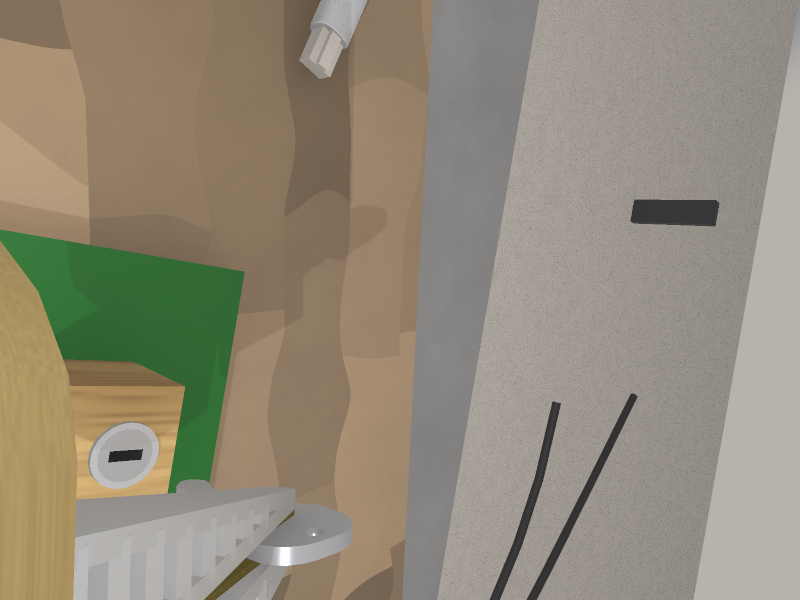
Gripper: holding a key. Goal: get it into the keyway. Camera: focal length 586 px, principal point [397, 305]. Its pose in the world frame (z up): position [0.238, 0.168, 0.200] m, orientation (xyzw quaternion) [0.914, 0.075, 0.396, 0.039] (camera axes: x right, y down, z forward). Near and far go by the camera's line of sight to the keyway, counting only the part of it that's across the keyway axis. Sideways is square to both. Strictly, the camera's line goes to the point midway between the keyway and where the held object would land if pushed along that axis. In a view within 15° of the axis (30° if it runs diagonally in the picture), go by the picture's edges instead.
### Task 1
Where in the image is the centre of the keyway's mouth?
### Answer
[125, 455]
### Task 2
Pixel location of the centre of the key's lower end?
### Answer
[185, 484]
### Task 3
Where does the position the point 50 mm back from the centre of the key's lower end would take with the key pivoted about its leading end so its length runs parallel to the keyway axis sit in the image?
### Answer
[309, 573]
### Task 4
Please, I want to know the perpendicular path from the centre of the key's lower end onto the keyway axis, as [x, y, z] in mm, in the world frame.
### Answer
[-7.7, 2.2, 0.0]
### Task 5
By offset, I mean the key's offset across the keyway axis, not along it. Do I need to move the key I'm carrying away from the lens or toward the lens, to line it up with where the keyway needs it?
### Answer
I need to move it toward the lens.
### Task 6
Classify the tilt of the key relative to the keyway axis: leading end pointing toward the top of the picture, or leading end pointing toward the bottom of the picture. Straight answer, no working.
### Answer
Down
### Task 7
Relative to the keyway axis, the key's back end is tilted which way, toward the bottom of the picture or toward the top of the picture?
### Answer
Up
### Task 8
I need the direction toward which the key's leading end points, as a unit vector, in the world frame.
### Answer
[0.00, -0.12, -0.99]
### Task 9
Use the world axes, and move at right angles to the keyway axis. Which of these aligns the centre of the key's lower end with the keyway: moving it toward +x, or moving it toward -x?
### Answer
-x
